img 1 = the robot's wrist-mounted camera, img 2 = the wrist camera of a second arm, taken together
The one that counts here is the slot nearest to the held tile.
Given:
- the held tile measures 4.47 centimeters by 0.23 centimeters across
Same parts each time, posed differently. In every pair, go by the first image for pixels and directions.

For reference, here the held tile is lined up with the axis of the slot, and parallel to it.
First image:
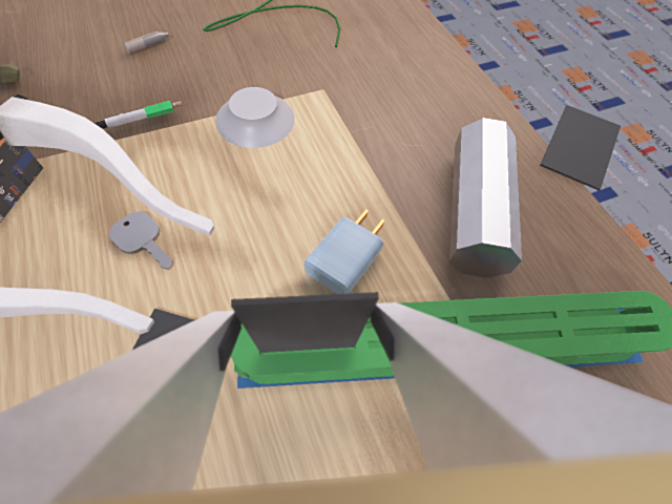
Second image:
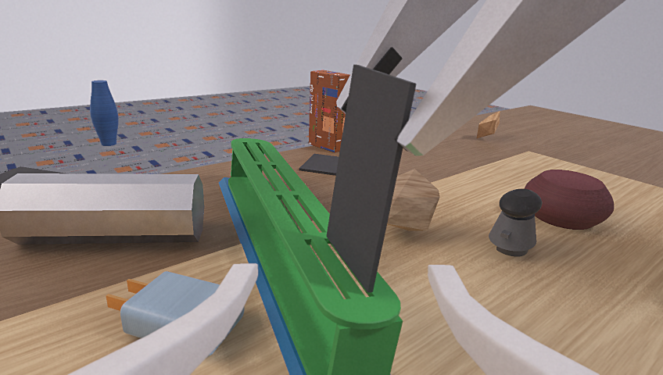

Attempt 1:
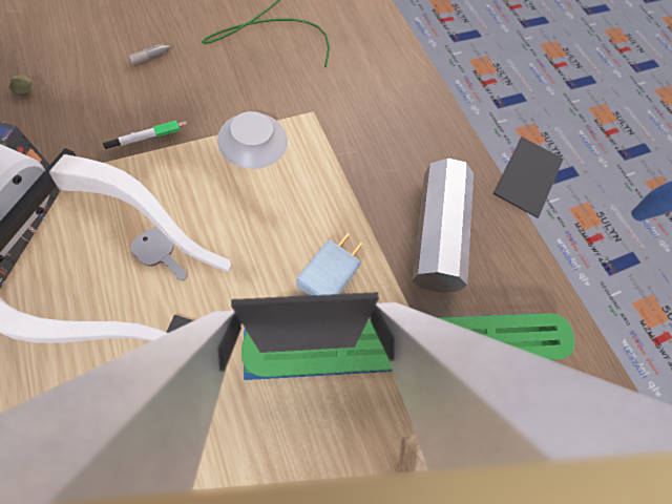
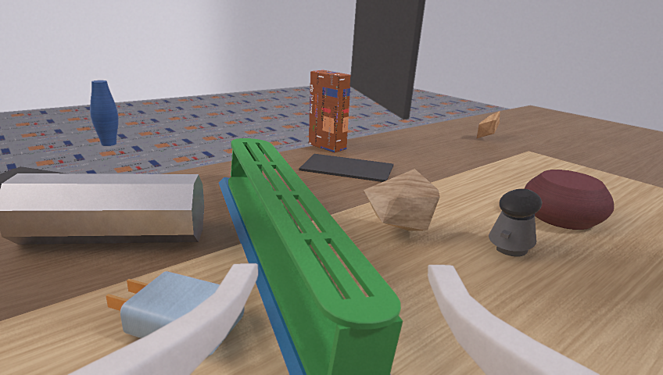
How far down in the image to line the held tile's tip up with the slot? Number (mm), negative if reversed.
0

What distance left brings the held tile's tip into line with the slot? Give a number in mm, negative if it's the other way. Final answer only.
0

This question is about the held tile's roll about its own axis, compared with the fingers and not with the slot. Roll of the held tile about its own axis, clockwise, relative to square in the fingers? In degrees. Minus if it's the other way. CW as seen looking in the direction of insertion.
0

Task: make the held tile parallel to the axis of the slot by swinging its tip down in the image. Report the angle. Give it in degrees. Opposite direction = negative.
-7
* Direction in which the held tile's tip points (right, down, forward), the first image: [-0.05, 0.40, 0.91]

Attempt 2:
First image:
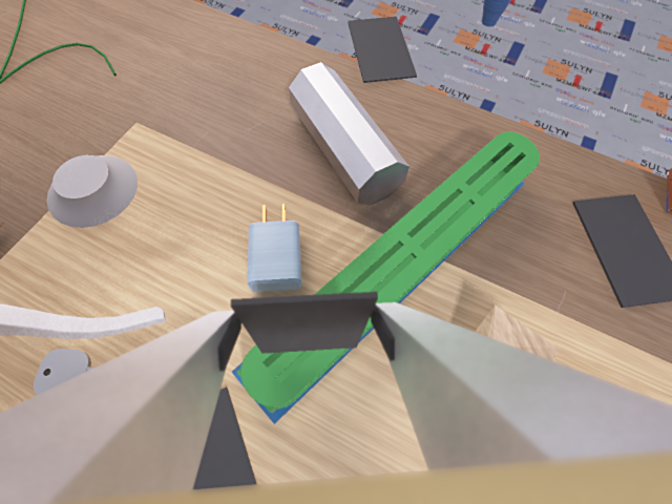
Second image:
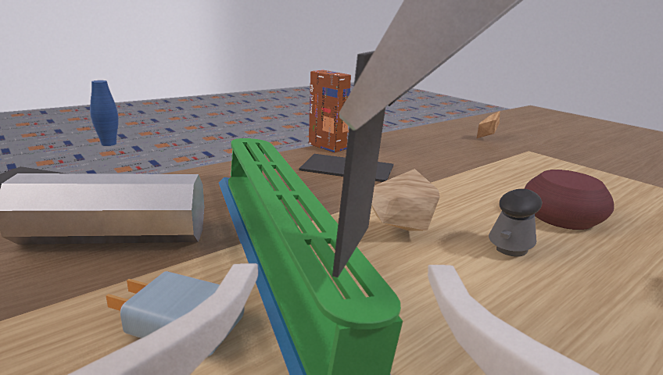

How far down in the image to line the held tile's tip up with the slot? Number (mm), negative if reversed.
-2

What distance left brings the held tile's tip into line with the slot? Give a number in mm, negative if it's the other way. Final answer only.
-2

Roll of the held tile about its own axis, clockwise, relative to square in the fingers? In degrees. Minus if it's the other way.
0

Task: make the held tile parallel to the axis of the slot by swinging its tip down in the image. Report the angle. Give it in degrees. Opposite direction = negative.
-2
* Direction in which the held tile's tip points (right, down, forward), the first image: [-0.04, 0.41, 0.91]
